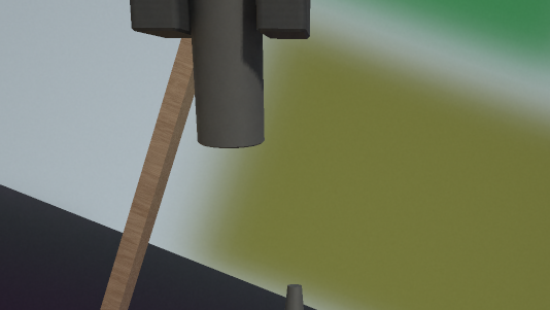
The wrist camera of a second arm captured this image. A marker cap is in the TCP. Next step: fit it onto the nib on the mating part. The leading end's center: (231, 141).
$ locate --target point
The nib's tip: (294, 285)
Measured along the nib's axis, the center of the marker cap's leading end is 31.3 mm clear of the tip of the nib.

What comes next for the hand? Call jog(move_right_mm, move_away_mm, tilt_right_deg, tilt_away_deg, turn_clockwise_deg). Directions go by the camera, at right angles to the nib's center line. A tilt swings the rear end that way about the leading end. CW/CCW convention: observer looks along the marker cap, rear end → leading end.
jog(14.0, -2.0, 1, 12, 0)
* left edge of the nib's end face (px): (287, 285)
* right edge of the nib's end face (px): (301, 285)
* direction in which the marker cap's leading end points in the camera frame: [0.00, 0.92, 0.40]
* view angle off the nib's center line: 78.2 degrees
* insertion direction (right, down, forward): [-0.01, 0.98, 0.19]
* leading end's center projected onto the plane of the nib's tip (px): (232, 283)
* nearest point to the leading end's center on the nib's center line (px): (296, 142)
